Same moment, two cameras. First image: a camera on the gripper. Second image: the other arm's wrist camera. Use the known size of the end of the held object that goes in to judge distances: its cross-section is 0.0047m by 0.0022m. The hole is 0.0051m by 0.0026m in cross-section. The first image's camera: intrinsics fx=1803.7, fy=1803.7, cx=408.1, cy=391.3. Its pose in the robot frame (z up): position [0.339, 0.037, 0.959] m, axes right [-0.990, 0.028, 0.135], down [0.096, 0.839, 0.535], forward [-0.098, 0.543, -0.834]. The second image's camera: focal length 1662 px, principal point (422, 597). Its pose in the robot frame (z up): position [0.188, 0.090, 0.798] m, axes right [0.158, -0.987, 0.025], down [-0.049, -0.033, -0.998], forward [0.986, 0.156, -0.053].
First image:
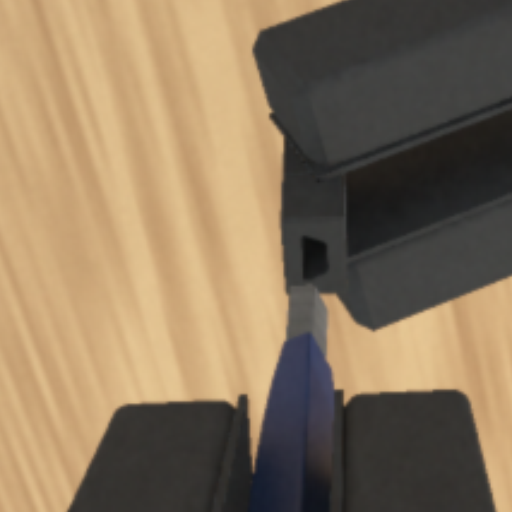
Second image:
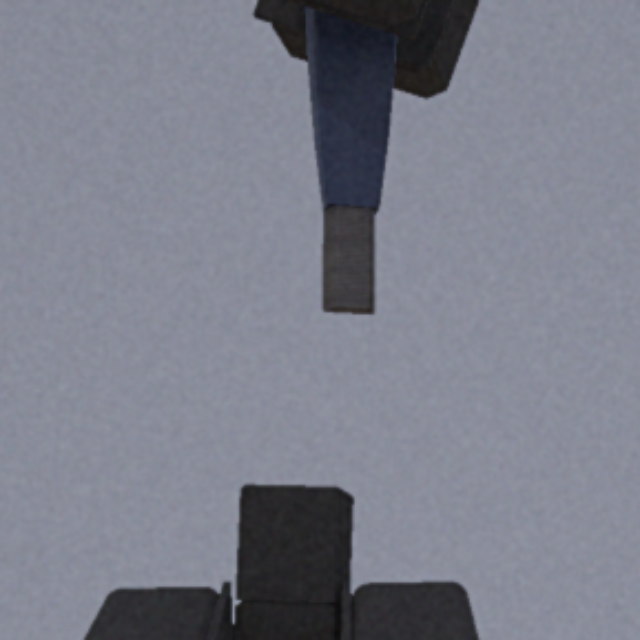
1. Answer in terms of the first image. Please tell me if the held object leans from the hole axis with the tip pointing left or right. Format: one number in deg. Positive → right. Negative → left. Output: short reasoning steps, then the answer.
Tip at (311, 301)
30 mm back along its center line: (298, 509)
If it were straight, that would be at (309, 495)
The difference has a component of 10.3 px left
At about 12.86 px/mm, that's 10.3 / 12.86 = 0.8 mm
Its tail end leans asin(0.8 / 30) = 2° that way, so its tip points right
Answer: 2

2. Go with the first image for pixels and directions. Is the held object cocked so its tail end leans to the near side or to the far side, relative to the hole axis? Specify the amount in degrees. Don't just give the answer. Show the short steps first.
Tip at (311, 301)
30 mm back along its center line: (298, 509)
If it were straight, that would be at (309, 495)
The difference has a component of 14.4 px to the far side
At about 10.36 px/mm, that's 14.4 / 10.36 = 1.4 mm
Its tail end leans asin(1.4 / 30) = 3° that way, so its tip points to the near side
Answer: Far side, 3 degrees

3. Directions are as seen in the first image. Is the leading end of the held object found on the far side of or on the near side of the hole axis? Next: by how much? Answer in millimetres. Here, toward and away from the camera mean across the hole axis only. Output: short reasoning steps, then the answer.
The first image: tip at (311, 301), hole at (314, 258)
The second image: tip at (351, 310), hole at (298, 488)
Let g be the gap along the axis, d the offset away from the first image's camera, and s the offset to the right in the first image
s ≈ -0.3 mm
In the first image it looks 4.0 mm out along the axis: 0.48 g + 0.88 d = 4.0
In the second image it looks 15.7 mm out along the axis: 0.99 g - 0.03 d + 0.1 s = 15.7
Solving: g = 15.8 mm, d = -4.1 mm
Answer: Near side, 4.1 mm

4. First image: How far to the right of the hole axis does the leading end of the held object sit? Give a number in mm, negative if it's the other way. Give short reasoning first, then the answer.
Tip at (311, 301), hole at (314, 258)
Gap along the axis ≈ 15.7 mm
Pushed straight in, it lands at (311, 222)
Its miss has a component of 3.1 px left
Scale that way ≈ 10.06 px/mm
Offset = 3.1 / 10.06 = 0.3 mm
Answer: -0.3

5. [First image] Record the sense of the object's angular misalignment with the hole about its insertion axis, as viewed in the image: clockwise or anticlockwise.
anticlockwise

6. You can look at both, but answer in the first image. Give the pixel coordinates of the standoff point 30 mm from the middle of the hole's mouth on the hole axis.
(313, 425)

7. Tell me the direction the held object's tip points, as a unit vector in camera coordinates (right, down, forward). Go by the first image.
[-0.01, -0.58, 0.81]

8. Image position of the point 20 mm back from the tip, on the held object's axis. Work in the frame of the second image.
(351, 87)

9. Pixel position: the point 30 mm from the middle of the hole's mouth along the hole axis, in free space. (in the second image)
(312, 148)

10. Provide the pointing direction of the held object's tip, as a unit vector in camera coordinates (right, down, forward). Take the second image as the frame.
[0.00, 1.00, -0.08]

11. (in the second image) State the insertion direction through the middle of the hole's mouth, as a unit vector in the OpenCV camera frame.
[-0.04, 1.00, -0.04]

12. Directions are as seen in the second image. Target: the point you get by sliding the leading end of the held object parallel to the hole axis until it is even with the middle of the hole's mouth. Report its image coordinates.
(343, 489)

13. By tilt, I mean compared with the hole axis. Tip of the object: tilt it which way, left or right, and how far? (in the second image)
2° to the left

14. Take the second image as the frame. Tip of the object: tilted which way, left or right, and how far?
2° to the right

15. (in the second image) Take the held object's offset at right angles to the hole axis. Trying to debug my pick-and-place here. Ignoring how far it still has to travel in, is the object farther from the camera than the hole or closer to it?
Closer
